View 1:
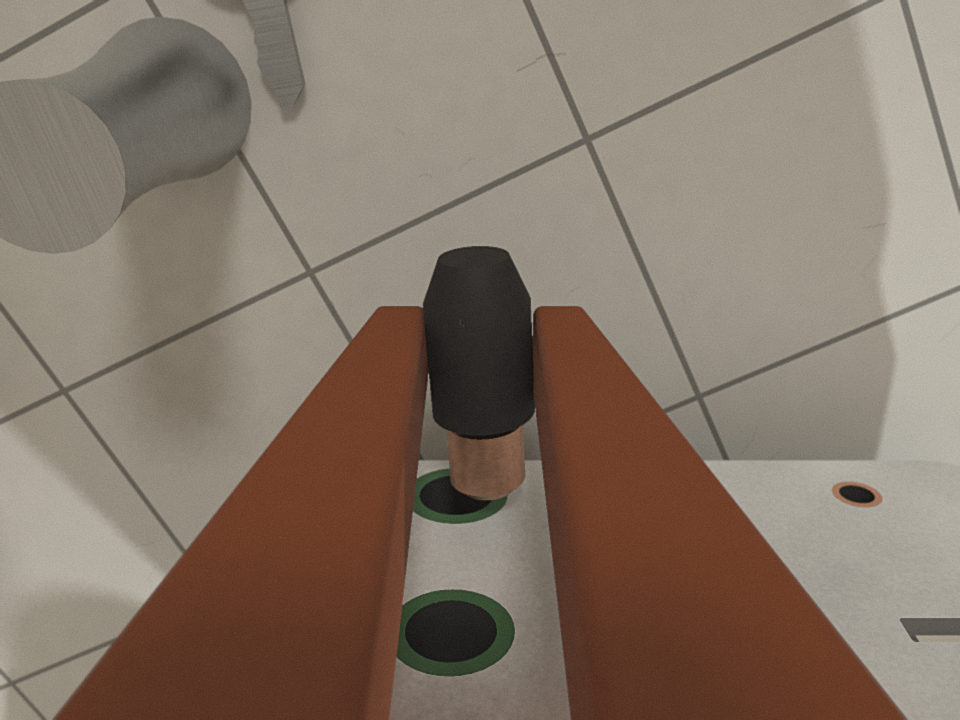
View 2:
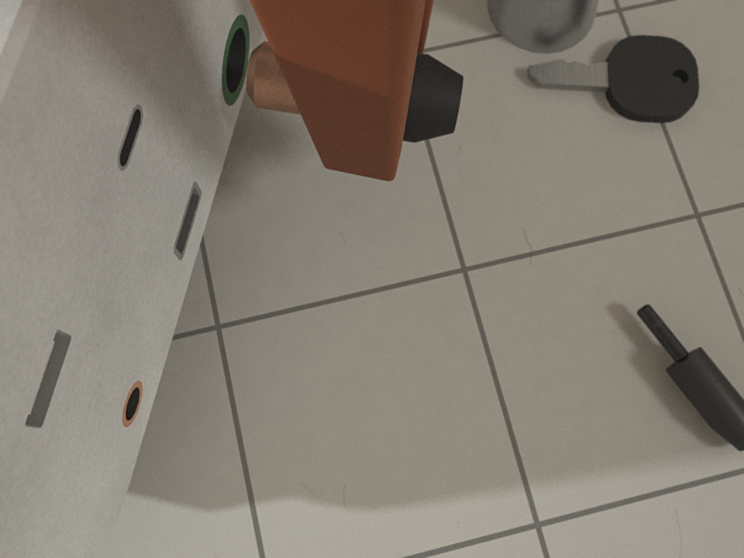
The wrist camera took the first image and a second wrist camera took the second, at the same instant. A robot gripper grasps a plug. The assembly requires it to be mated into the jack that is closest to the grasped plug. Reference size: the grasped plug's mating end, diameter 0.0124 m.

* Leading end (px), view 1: (488, 486)
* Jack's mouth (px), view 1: (456, 494)
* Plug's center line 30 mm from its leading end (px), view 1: (477, 317)
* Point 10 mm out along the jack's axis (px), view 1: (455, 444)
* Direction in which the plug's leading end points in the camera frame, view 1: [0.06, 0.91, 0.40]
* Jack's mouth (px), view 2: (236, 60)
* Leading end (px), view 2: (251, 73)
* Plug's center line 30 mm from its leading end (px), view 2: (407, 97)
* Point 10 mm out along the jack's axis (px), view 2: (284, 70)
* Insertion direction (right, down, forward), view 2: [-0.98, -0.21, 0.04]
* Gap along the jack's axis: 5.6 mm
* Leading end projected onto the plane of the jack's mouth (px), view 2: (223, 67)
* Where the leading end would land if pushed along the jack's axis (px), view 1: (488, 514)
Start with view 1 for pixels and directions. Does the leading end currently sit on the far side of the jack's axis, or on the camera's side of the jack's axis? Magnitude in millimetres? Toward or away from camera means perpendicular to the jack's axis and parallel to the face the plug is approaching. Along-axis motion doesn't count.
Camera's side, 6.3 mm
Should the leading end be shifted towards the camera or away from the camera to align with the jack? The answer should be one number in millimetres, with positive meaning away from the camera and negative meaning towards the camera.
+6.3
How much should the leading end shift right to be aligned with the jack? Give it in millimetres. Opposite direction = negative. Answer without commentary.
-5.4
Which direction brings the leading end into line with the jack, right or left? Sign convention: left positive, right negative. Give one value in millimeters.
+5.4
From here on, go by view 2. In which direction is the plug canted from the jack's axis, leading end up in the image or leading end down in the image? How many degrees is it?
Down, 3 deg
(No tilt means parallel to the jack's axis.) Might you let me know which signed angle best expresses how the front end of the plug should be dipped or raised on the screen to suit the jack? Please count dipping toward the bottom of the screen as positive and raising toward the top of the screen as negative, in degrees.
-3°
